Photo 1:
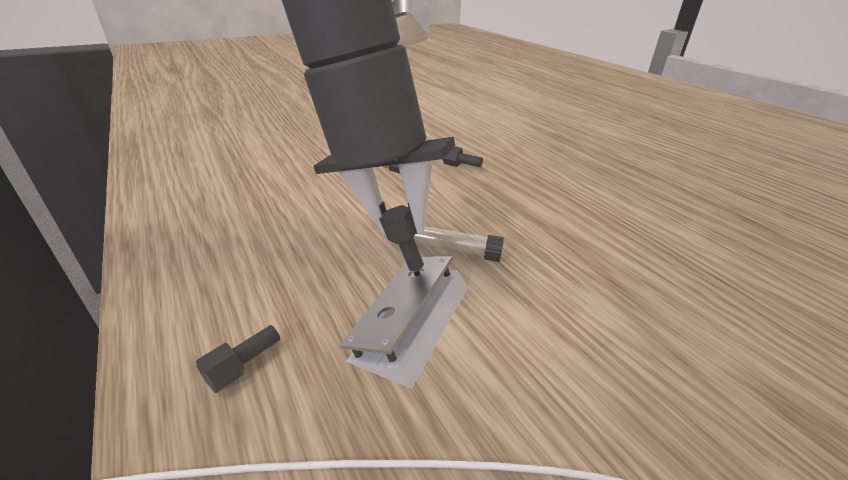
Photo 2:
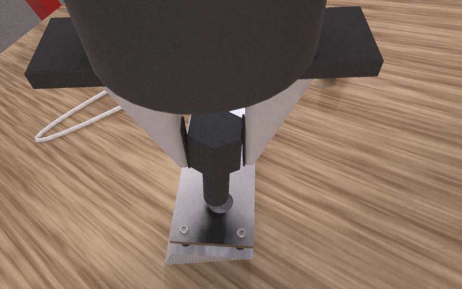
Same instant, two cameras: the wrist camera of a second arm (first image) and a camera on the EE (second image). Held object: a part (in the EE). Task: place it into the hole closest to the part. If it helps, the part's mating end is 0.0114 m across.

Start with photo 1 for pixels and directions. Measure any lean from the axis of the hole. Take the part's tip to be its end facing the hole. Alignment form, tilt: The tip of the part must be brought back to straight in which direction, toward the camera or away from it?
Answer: The tip must be brought back 3° toward the camera.
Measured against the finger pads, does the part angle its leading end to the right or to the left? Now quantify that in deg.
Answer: 3° right
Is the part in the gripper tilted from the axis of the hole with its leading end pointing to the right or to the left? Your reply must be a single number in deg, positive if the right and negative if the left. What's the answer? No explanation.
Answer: 2
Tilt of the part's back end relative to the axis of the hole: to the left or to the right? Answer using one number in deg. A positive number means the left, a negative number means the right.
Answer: 2
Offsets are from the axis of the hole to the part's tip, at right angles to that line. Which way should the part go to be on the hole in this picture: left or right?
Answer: left
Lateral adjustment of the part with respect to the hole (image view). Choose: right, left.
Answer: Left
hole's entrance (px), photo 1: [416, 272]
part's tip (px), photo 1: [416, 266]
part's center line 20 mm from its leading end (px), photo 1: [406, 242]
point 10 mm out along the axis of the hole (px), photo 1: [411, 260]
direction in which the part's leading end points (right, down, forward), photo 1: [0.31, 0.82, 0.48]
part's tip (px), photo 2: [216, 195]
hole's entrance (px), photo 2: [220, 201]
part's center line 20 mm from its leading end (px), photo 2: [216, 167]
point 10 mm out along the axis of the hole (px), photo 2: [220, 190]
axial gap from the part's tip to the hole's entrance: 5.4 mm
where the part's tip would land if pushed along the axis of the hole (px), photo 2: [216, 201]
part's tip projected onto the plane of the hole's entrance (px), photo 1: [418, 272]
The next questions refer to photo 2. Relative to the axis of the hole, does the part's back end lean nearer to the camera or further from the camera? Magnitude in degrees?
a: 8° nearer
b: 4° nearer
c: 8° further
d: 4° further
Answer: d
